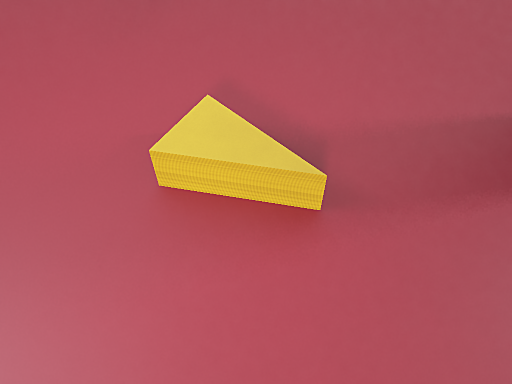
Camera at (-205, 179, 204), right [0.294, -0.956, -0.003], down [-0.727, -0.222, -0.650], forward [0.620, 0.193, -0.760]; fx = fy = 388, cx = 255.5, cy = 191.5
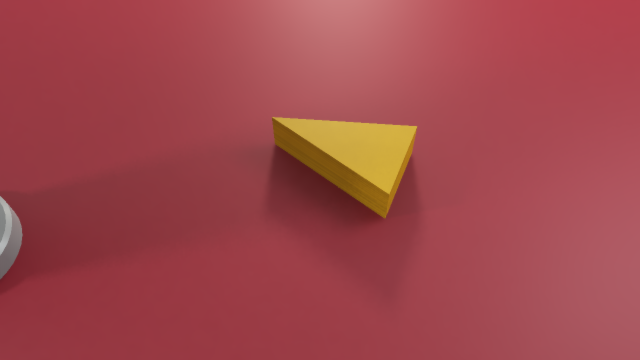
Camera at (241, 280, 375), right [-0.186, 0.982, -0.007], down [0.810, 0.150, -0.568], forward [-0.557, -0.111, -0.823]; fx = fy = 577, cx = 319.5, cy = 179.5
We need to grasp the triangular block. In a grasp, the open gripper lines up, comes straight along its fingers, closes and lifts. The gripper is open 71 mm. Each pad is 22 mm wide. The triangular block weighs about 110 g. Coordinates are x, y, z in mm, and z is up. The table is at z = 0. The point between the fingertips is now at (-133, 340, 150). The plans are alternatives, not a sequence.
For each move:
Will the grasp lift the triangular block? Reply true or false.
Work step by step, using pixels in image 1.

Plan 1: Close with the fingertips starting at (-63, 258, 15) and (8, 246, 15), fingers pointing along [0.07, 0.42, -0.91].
Open fingertips: (205, 194) and (254, 129)
Their height above the table: 15 mm
Way in: clear.
The fingers overlap it by 26 mm from their tips.
Width at the pads: 47 mm
Once gripped, the pads press on it about 15° from head-on.
Weight: about 110 g
Center of mass: (226, 155)
The pads can hold that.
Answer: true

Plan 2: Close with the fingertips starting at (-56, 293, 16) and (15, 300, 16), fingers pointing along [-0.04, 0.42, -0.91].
Open fingertips: (158, 173) and (191, 108)
Their height above the table: 16 mm
Way in: clear.
The fingers overlap it by 24 mm from their tips.
Width at the pads: 63 mm
Once gripped, the pads press on it head-on.
Weight: about 110 g
Center of mass: (226, 155)
The pads can hold that.
Answer: true

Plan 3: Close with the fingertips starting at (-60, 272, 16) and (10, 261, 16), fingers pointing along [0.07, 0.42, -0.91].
Open fingertips: (185, 185) and (237, 121)
Their height above the table: 16 mm
Way in: clear.
The fingers overlap it by 25 mm from their tips.
Width at the pads: 56 mm
Once gripped, the pads press on it about 15° from head-on.
Weight: about 110 g
Center of mass: (226, 155)
The pads can hold that.
Answer: true

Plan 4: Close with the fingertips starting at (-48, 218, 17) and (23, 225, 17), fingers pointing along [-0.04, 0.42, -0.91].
Open fingertips: (270, 189) and (287, 119)
Their height above the table: 17 mm
Way in: clear.
The fingers overlap it by 23 mm from their tips.
Width at the pads: 25 mm
Once gripped, the pads press on it about 15° from head-on.
Weight: about 110 g
Center of mass: (226, 155)
The pads can hold that.
Answer: true

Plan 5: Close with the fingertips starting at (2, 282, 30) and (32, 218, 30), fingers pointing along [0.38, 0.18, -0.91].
Open fingertips: (204, 108) and (301, 100)
Their height above the table: 30 mm
Way in: a finger hits the triangular block at (187, 117).
Answer: false

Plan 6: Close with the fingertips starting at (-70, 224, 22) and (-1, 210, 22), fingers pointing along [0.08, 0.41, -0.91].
Open fingertips: (251, 208) and (301, 137)
Their height above the table: 22 mm
Way in: clear.
The fingers overlap it by 18 mm from their tips.
Width at the pads: 24 mm
Once gripped, the pads press on it about 15° from head-on.
Weight: about 110 g
Center of mass: (226, 155)
The pads can hold that.
Answer: true

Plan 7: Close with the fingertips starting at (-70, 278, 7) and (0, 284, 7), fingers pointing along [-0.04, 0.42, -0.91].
Open fingertips: (173, 204) and (205, 133)
Their height above the table: 7 mm
Way in: a finger hits the triangular block at (226, 108).
Answer: false

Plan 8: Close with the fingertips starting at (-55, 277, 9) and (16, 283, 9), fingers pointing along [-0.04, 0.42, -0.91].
Open fingertips: (183, 185) and (213, 119)
Their height above the table: 9 mm
Way in: clear.
The fingers overlap it by 32 mm from their tips.
Width at the pads: 63 mm
Once gripped, the pads press on it head-on.
Weight: about 110 g
Center of mass: (226, 155)
The pads can hold that.
Answer: true
